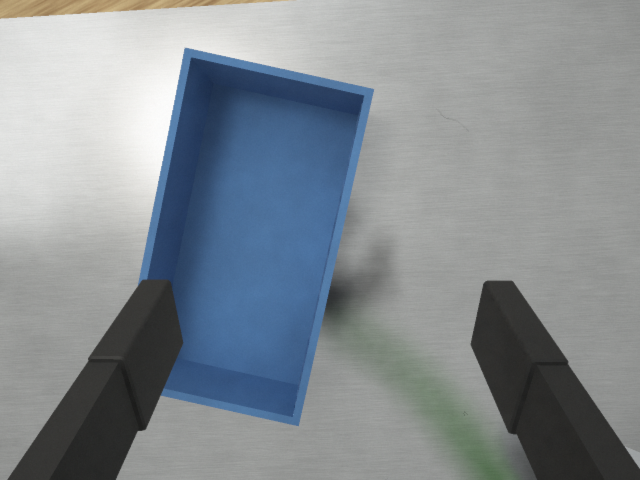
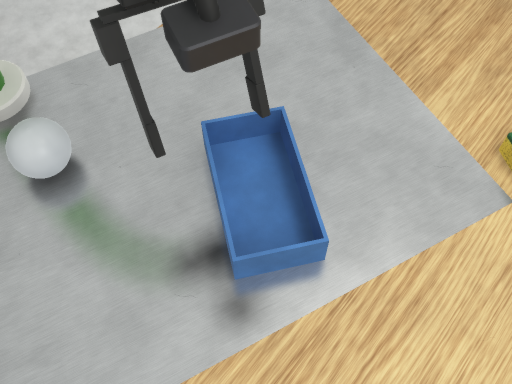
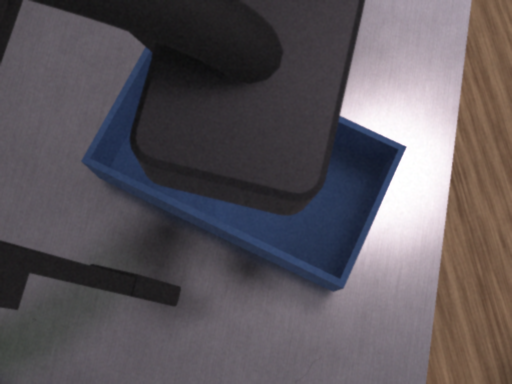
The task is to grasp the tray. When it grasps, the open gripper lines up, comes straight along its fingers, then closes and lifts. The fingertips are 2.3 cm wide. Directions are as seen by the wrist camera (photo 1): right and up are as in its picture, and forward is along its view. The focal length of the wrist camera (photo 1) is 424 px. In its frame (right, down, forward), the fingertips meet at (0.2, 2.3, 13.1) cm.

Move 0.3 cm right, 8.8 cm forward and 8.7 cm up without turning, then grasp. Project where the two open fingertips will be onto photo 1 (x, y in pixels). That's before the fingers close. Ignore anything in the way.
(240, 114) and (419, 114)

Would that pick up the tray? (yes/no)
yes

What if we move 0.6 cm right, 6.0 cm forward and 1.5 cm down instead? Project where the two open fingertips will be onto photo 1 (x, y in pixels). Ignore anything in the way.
(236, 323) and (441, 324)

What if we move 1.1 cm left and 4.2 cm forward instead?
(184, 295) and (410, 296)
